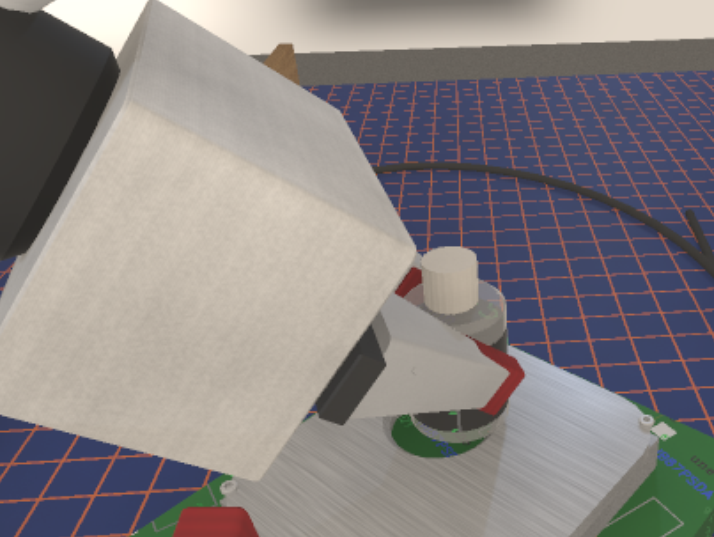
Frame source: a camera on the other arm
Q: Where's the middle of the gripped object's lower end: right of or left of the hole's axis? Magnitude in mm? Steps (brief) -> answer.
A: Lower end at (460, 413), hole at (440, 416)
Gap along the axis ≈ 0.8 mm
Pushed straight in, it lands at (460, 415)
Its miss has a component of 19.6 px right
Scale that way ≈ 3.48 px/mm
Offset = 19.6 / 3.48 = 5.6 mm
=> right, 5.6 mm
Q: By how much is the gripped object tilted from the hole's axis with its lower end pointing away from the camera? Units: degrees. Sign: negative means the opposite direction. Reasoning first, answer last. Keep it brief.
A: If it were straight, the gripped object would be seen about 49° from end-on
It's seen about 49° from end-on
Its back end leans 49 - 49 = 0°
=> 0
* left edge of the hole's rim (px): (389, 421)
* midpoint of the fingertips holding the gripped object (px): (482, 347)
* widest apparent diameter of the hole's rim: 103 px
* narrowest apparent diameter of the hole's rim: 68 px
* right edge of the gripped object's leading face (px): (501, 409)
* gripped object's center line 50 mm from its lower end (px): (449, 262)
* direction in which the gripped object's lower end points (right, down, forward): [0.02, 0.85, 0.53]
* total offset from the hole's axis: 5.6 mm
